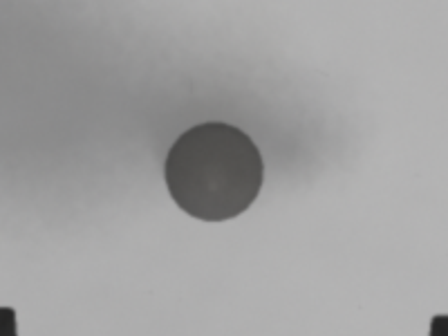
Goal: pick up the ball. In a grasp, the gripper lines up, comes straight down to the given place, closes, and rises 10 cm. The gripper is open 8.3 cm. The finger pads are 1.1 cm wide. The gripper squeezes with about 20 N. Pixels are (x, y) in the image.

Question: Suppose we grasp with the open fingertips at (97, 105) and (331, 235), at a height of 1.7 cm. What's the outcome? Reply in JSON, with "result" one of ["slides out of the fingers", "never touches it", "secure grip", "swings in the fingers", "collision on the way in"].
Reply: {"result": "secure grip"}
